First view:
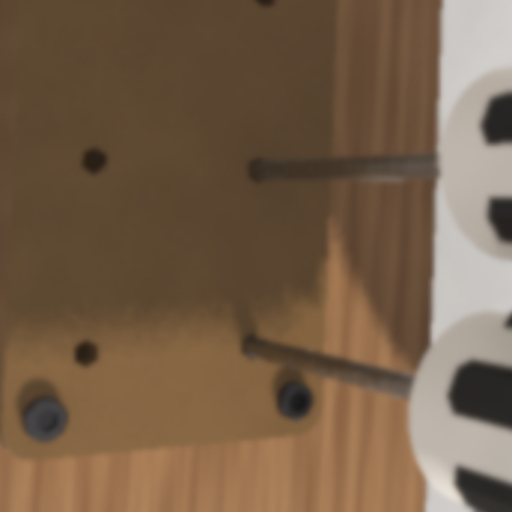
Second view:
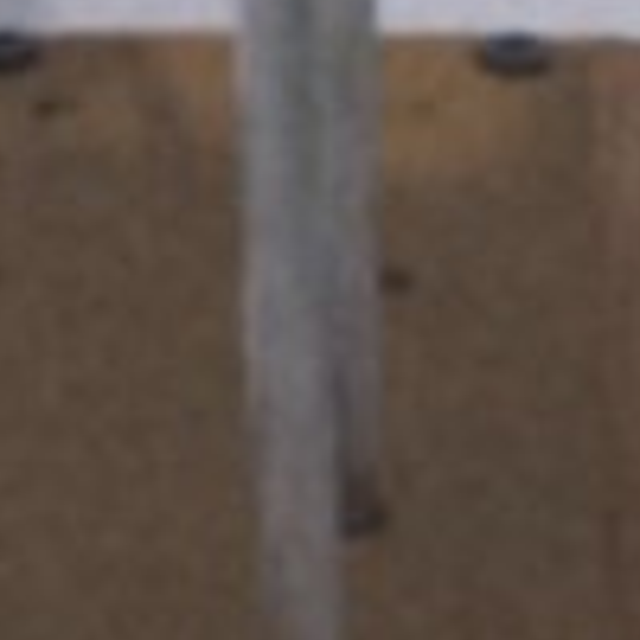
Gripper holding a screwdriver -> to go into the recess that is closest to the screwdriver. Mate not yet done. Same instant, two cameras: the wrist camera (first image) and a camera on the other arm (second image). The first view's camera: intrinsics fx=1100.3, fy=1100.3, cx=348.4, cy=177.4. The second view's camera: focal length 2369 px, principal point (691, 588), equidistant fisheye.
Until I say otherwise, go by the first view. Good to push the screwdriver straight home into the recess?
Yes. It's lined up and straight, so guide it straight in.
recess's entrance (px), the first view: (258, 170)
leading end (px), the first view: (258, 170)
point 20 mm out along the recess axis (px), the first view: (329, 168)
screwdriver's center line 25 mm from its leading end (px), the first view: (350, 168)
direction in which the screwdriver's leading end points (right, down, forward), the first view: [-0.55, 0.01, 0.84]
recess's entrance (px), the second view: (353, 517)
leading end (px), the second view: (352, 515)
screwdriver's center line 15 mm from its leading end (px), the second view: (346, 255)
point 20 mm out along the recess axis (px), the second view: (346, 164)
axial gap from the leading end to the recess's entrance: 0 mm
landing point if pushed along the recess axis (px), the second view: (352, 517)
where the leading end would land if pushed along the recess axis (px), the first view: (258, 170)
